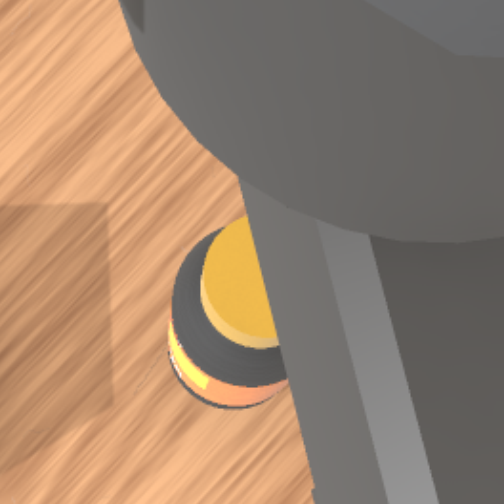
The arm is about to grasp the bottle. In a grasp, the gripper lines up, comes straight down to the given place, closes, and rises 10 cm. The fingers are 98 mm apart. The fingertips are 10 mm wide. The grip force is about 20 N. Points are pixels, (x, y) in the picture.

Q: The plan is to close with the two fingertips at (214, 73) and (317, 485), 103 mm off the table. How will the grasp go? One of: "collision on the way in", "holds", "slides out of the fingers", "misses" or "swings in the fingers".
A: holds
